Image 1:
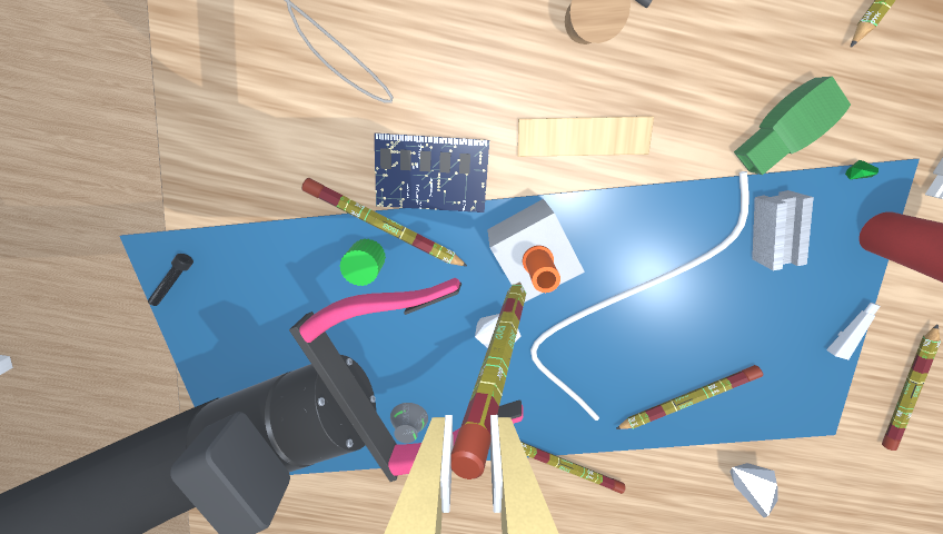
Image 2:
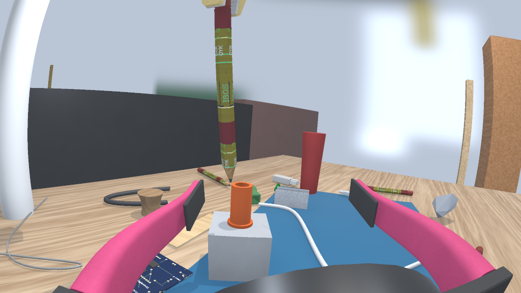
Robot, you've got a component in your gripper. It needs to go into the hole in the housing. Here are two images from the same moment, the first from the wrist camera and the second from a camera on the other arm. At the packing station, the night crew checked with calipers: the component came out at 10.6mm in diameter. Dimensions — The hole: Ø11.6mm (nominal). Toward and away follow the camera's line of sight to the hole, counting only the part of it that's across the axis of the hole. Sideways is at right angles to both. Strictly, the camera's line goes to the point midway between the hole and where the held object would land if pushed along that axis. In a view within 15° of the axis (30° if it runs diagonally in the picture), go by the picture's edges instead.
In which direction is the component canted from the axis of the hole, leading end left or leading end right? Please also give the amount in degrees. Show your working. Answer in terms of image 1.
Leading end at (519, 282)
50 mm back along its center line: (507, 325)
If it were straight, that would be at (531, 326)
The difference has a component of 22.7 px left
At about 2.13 px/mm, that's 22.7 / 2.13 = 10.7 mm
Its back end leans asin(10.7 / 50) = 12° that way, so its leading end points right
Answer: Right, 12°
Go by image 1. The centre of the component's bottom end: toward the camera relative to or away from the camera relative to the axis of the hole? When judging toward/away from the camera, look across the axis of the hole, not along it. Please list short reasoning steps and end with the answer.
Image 1: leading end at (519, 282), hole at (546, 280)
Image 2: leading end at (230, 182), hole at (242, 184)
Let g be the gap along the axis, d the offset away from image 1's camera, and s the offset to the right in image 1
s ≈ -15.2 mm
In image 1 it looks -4.4 mm out along the axis: 0.43 g + 0.9 d + 0.06 s = -4.4
In image 2 it looks 1.2 mm out along the axis: 0.96 g - 0.04 d + 0.27 s = 1.2
Solving: g = 5.3 mm, d = -6.4 mm
Answer: Toward
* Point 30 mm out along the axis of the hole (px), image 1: (556, 302)
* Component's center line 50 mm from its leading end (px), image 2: (226, 113)
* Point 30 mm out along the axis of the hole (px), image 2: (244, 146)
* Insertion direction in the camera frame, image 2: [-0.07, 0.99, 0.12]
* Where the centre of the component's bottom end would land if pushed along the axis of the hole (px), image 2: (230, 189)
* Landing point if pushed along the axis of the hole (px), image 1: (518, 279)
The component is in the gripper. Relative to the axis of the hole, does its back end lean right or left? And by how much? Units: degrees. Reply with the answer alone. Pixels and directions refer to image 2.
Left, 6°
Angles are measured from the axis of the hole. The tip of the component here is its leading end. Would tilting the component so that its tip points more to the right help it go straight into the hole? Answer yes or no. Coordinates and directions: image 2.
no
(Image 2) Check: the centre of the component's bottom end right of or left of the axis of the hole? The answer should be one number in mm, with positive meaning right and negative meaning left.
-8.7
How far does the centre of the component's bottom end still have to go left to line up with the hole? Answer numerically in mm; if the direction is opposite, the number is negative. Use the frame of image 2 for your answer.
-8.7
